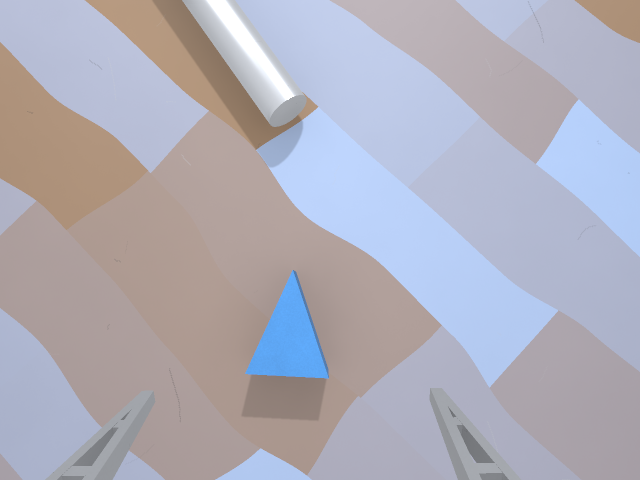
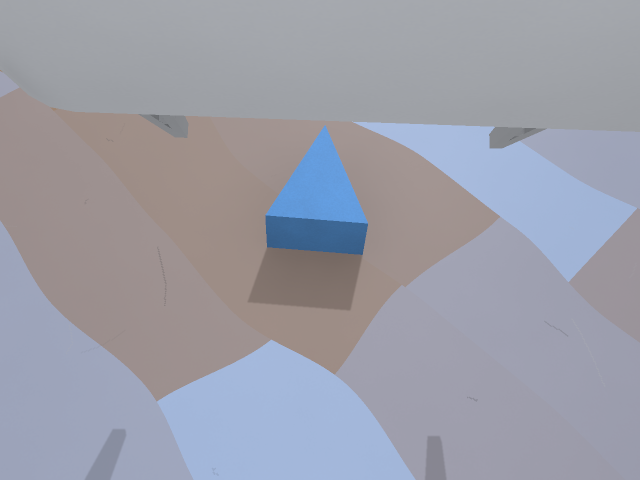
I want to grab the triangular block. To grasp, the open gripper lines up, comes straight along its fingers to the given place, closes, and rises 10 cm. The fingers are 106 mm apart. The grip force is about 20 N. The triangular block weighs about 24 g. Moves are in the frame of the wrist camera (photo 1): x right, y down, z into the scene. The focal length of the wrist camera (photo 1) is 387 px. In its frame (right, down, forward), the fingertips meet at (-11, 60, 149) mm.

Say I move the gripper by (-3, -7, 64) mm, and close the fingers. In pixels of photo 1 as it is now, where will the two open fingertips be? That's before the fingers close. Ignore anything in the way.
(199, 335) and (391, 333)

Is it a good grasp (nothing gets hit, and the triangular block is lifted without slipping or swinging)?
Yes.
